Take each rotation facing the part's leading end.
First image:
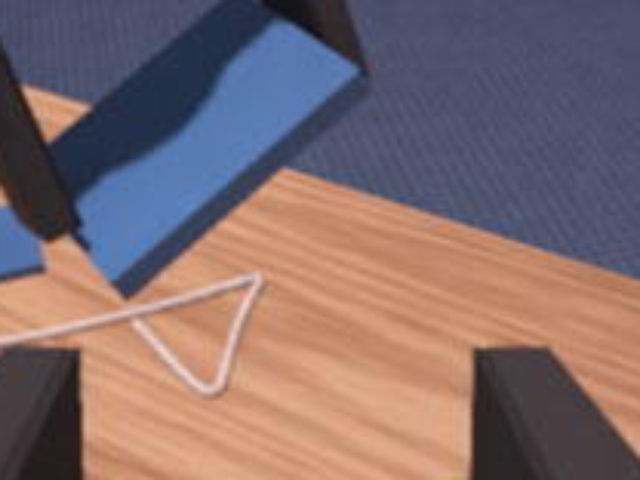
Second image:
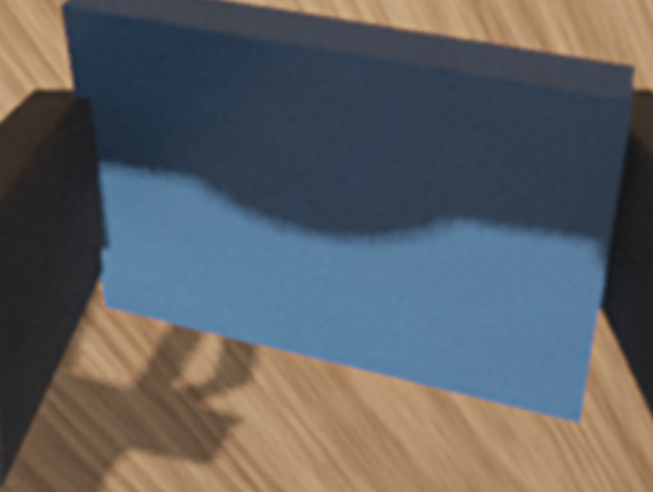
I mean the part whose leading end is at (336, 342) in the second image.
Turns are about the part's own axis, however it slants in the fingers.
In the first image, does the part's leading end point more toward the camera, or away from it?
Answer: Toward
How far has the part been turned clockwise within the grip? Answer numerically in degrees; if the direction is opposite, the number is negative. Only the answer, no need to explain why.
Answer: -16
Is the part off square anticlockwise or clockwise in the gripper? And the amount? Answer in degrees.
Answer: 16° anticlockwise
